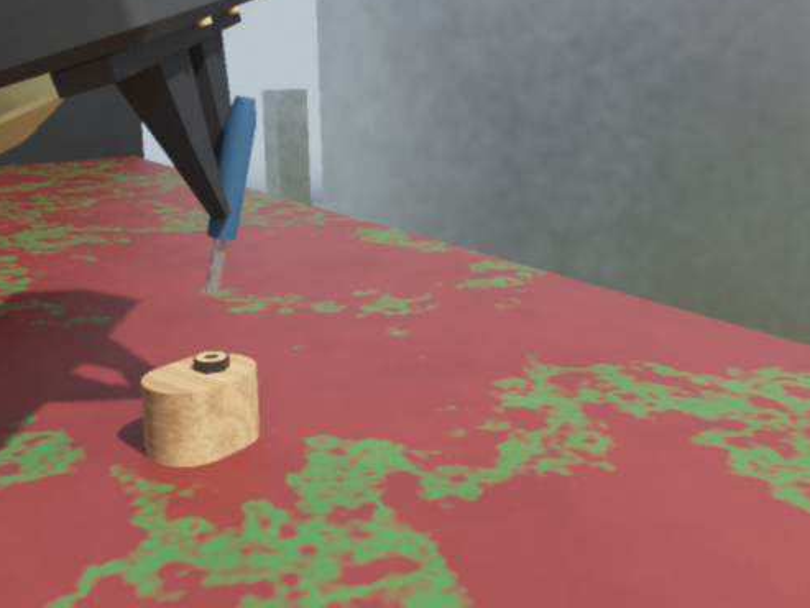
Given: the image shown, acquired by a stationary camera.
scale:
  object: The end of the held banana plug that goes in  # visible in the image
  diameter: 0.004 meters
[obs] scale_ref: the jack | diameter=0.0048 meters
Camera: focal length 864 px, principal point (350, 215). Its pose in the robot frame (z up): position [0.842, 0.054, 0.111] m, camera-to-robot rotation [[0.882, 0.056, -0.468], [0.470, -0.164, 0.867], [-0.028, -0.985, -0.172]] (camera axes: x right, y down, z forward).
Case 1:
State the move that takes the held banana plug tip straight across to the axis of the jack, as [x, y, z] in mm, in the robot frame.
[-0.7, -1.1, 0.0]
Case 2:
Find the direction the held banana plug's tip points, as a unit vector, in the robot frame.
[-0.22, -0.07, -0.97]
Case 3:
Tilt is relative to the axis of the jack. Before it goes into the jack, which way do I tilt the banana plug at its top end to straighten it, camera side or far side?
Far side
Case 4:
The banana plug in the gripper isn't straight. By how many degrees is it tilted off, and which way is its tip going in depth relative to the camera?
5°, tip away from the camera
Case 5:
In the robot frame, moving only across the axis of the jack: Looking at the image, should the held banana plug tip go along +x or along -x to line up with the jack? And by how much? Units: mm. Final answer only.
-x, 1 mm
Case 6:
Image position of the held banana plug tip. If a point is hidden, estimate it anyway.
(211, 293)
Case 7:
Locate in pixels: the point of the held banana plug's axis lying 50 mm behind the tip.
(240, 129)
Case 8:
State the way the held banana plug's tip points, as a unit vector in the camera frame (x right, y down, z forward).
[-0.20, 0.96, 0.21]
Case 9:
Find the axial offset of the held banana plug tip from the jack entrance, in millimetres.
19 mm
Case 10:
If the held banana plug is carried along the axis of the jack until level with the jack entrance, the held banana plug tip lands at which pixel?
(215, 355)
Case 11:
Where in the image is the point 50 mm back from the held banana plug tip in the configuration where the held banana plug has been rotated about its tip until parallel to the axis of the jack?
(201, 125)
